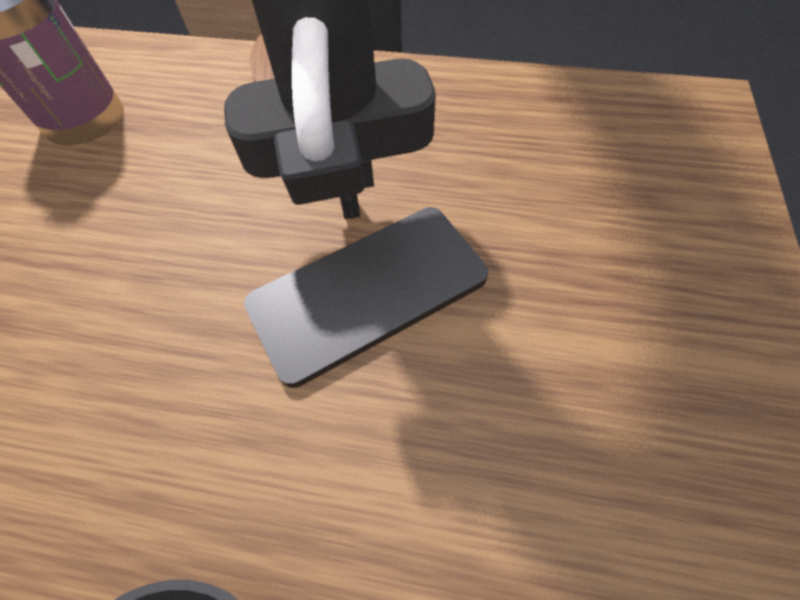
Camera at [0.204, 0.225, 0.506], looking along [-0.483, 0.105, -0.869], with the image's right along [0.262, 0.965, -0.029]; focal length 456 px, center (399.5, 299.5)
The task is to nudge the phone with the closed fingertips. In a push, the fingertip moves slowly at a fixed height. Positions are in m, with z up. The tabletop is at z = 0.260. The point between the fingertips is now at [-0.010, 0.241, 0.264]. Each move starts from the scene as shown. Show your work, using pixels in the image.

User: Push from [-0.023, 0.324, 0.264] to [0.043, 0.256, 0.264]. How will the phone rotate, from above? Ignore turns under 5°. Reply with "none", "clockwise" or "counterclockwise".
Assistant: Center of mass: [368, 289]
Path: [458, 169] to [390, 263]
Looking along the push, its line passes 0.002 m left of the center of mass.
That leaves almost no lever to turn it.
Answer: none

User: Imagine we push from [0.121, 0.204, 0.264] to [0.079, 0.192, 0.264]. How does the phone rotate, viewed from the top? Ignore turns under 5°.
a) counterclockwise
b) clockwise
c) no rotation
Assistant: Center of mass: [368, 289]
Path: [333, 400] to [301, 338]
Looking along the push, its line passes 0.050 m left of the center of mass.
Pushing on the left turns it clockwise.
Answer: b

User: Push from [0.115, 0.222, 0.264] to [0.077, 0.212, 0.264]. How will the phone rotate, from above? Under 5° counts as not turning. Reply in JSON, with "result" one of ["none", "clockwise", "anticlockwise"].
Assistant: Center of mass: [368, 289]
Path: [364, 381] to [333, 327]
Looking along the push, its line passes 0.030 m left of the center of mass.
Pushing on the left turns it clockwise.
Answer: {"result": "clockwise"}

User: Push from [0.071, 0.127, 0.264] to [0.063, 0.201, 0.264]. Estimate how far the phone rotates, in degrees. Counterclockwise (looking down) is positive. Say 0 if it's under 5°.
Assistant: Center of mass: [368, 289]
Path: [187, 354] to [311, 311]
Looking along the push, its line passes 0.001 m right of the center of mass.
That leaves almost no lever to turn it.
Answer: 0

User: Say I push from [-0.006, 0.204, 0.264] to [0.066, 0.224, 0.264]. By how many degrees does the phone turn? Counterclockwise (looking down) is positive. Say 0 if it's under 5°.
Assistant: Center of mass: [368, 289]
Path: [299, 224] to [349, 306]
Looking along the push, its line passes 0.015 m right of the center of mass.
Pushing on the right turns it counterclockwise.
Answer: 28
